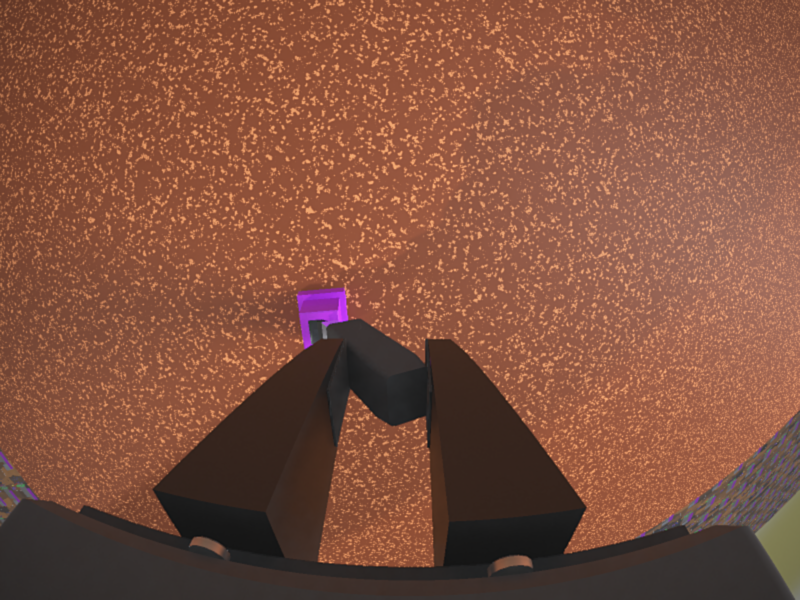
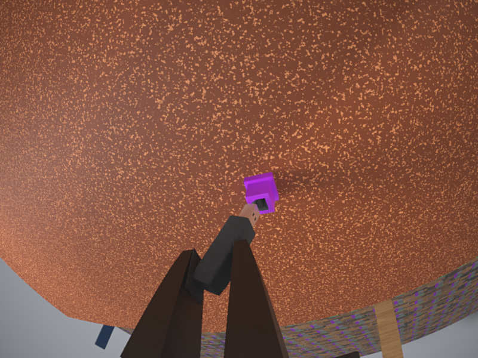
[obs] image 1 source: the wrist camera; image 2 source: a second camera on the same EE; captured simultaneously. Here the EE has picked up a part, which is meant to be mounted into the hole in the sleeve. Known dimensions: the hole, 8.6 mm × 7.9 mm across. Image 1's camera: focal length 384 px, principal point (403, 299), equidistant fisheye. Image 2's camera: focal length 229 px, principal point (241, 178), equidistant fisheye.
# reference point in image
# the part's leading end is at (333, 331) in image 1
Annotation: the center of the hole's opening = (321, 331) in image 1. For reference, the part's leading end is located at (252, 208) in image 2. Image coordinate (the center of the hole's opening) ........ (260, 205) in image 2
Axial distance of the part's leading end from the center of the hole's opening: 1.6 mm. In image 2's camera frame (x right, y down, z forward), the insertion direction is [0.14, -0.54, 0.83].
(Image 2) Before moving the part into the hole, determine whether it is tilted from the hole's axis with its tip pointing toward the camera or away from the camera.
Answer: toward
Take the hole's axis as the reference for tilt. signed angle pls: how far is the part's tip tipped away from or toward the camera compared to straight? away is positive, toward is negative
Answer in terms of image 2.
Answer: -12°
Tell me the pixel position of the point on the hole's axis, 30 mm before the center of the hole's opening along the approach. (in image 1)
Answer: (314, 377)
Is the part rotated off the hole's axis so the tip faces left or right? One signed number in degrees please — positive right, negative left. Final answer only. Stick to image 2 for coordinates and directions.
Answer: +18
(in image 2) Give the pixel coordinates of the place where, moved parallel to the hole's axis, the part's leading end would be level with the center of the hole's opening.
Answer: (253, 206)
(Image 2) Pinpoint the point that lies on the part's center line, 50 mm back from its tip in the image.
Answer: (206, 286)
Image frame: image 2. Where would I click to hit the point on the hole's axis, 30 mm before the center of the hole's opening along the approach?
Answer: (255, 246)
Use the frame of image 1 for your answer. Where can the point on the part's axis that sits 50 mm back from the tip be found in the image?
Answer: (408, 396)
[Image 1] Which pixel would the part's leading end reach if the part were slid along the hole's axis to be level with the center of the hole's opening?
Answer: (333, 329)
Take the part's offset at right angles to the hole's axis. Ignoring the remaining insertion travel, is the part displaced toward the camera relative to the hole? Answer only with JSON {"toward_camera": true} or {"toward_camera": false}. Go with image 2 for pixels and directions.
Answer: {"toward_camera": false}
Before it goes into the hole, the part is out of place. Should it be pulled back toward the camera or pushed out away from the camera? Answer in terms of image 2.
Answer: Pulled back
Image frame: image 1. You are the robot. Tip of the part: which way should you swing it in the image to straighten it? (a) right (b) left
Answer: a
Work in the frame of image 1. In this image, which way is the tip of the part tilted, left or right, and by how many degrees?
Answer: Left, 20 degrees
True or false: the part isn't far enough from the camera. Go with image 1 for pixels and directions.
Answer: True
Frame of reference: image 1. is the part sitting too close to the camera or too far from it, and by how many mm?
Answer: too close to the camera, 1 mm
